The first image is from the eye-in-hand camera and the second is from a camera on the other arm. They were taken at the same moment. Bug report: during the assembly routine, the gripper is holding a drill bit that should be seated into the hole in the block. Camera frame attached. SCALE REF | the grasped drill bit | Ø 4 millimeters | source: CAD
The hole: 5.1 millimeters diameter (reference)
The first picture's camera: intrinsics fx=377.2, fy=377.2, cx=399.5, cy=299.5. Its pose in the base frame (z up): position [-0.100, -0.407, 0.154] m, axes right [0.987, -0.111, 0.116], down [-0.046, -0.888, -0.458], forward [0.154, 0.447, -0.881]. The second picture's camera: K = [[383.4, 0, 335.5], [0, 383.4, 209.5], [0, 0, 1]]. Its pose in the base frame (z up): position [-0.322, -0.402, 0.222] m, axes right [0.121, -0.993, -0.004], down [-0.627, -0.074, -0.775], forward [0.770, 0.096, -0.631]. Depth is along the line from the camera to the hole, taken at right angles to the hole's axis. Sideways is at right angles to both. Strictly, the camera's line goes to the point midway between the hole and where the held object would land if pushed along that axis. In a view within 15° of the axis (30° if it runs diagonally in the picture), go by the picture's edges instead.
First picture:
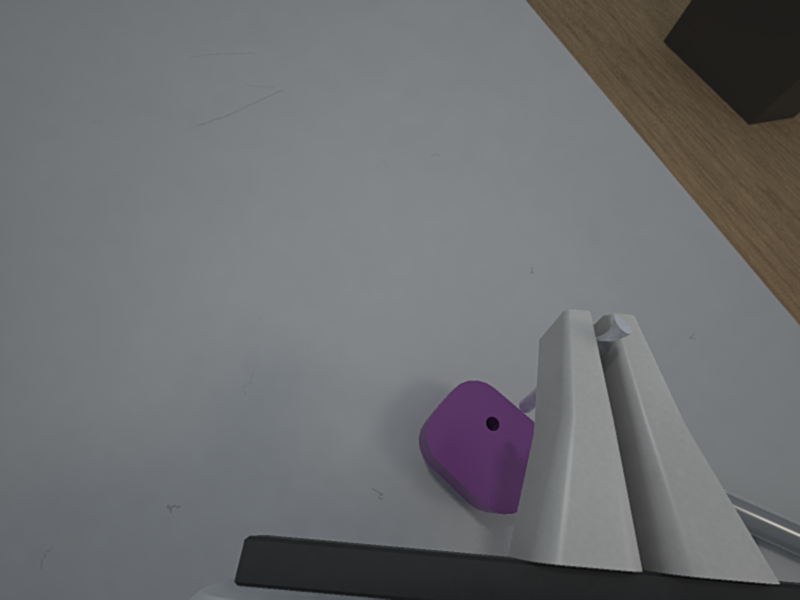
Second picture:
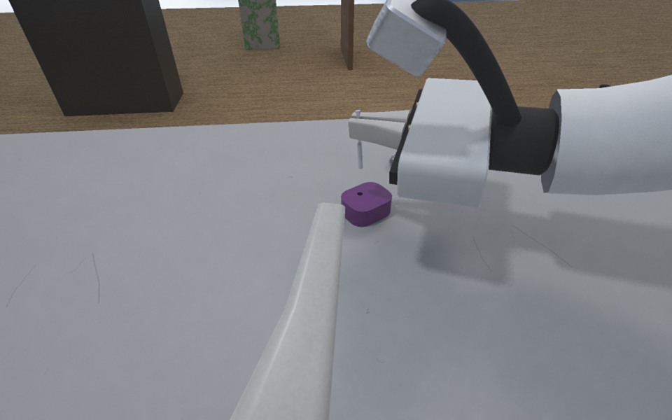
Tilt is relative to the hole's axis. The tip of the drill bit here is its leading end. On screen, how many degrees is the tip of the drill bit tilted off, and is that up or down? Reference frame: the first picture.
5°, down

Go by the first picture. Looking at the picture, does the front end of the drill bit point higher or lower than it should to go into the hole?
lower

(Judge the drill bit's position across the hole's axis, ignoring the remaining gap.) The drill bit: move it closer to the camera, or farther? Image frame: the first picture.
Closer

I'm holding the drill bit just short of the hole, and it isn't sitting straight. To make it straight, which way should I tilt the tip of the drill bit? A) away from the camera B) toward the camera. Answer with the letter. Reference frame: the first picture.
B
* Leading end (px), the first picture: [525, 406]
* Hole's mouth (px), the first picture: [492, 423]
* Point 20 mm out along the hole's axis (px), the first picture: [513, 413]
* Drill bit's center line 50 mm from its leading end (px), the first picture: [613, 332]
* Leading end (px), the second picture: [360, 167]
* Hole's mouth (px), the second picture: [360, 193]
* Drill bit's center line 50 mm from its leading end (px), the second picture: [358, 114]
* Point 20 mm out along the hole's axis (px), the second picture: [360, 175]
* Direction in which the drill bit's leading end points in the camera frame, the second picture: [0.08, 0.74, 0.67]
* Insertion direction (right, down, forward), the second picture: [0.00, 0.78, 0.63]
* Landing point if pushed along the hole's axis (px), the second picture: [359, 193]
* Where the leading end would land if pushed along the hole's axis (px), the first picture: [495, 422]

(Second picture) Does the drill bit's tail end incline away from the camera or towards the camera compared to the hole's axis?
Towards

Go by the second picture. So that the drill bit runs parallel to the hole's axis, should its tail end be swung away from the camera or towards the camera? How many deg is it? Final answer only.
Away, 3°

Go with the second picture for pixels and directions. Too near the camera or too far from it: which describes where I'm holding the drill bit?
Too far from it.

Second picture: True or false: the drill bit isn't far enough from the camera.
False
